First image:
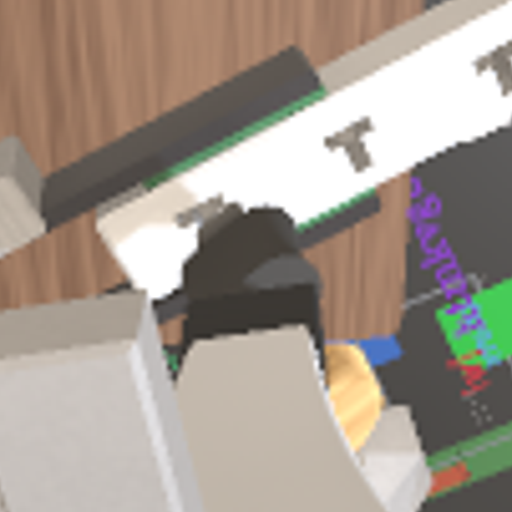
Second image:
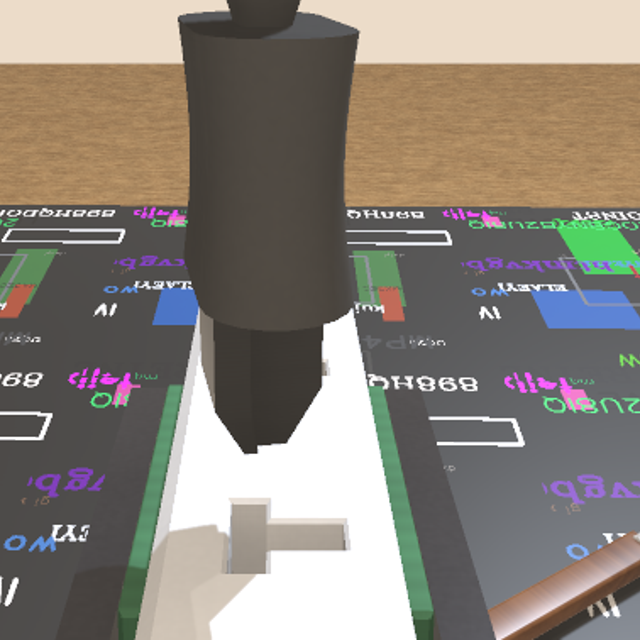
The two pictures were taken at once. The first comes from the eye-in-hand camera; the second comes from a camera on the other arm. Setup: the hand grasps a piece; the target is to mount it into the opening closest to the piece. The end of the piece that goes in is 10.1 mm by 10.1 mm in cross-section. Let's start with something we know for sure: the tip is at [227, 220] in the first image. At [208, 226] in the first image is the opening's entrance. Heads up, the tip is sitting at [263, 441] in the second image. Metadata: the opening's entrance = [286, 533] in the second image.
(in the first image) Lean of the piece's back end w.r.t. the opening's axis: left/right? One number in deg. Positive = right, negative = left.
1
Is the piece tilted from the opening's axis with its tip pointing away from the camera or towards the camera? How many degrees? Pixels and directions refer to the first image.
0°
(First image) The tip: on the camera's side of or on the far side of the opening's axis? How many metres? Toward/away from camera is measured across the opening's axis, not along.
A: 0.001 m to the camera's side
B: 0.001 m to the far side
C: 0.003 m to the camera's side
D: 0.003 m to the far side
C
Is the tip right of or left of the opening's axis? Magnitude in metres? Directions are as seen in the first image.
right, 0.004 m
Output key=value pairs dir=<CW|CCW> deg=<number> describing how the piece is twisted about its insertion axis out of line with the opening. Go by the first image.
dir=CCW deg=11
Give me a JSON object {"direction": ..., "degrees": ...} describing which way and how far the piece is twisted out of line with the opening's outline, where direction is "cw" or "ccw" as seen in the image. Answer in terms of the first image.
{"direction": "ccw", "degrees": 11}
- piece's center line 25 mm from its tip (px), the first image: [245, 277]
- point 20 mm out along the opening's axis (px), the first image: [219, 269]
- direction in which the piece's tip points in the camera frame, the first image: [-0.17, -0.41, 0.90]
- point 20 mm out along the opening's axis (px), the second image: [287, 326]
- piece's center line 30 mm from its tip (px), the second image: [262, 119]
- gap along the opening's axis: 0.007 m
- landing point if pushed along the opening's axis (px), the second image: [263, 504]
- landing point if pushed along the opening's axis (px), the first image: [223, 207]
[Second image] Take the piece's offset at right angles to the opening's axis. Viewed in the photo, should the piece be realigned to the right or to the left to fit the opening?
Right
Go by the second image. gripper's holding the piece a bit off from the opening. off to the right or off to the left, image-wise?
to the left
